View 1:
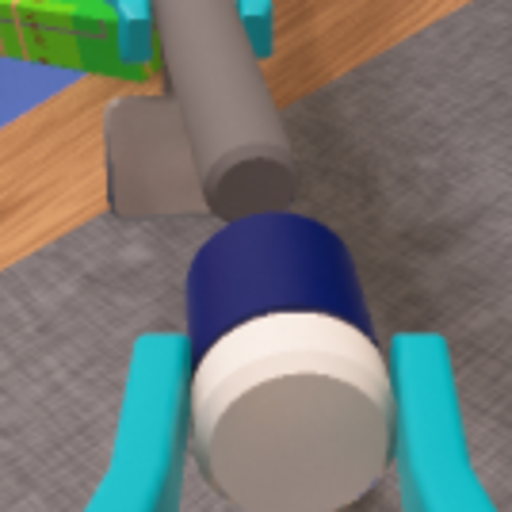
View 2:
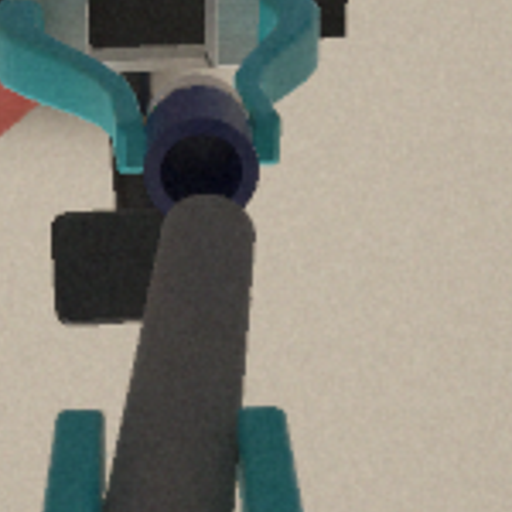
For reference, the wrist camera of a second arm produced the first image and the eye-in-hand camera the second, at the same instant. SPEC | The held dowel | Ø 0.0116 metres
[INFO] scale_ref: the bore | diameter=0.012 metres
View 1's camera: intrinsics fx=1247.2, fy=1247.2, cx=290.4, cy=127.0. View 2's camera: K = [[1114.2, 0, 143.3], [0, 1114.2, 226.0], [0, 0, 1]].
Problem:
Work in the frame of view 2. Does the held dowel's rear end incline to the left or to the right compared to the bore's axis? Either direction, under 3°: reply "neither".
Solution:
Left

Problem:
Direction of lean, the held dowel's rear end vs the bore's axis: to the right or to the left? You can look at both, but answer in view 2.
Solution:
Left

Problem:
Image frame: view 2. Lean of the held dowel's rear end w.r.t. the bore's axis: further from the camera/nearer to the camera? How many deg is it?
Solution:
Further, 8°

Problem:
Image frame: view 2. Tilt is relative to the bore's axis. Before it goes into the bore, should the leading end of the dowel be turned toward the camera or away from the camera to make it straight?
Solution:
away

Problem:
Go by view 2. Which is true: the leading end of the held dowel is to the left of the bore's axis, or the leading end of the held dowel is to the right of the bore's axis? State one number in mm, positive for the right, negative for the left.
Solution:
0

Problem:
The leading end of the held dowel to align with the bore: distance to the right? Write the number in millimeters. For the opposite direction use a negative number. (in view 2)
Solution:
0

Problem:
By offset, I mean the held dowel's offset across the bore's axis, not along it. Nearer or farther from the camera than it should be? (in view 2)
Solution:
nearer

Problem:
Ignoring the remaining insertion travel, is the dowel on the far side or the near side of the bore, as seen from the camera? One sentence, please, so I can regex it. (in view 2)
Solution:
It is on the near side.
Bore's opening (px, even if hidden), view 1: (272, 288)
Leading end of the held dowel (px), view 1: (254, 191)
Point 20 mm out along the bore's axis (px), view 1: (256, 194)
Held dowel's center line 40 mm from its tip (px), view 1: (199, 28)
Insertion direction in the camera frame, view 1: [0.10, 0.41, -0.91]
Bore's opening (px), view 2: (201, 173)
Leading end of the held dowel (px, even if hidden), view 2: (209, 229)
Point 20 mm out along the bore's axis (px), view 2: (206, 228)
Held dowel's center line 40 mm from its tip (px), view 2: (177, 453)
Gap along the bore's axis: 24 mm
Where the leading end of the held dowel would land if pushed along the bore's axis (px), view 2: (202, 163)
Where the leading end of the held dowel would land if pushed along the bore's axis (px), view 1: (273, 302)

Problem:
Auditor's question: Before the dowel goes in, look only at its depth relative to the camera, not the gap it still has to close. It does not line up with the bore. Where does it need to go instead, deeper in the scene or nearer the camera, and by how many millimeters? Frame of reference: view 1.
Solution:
Nearer the camera, 2 mm
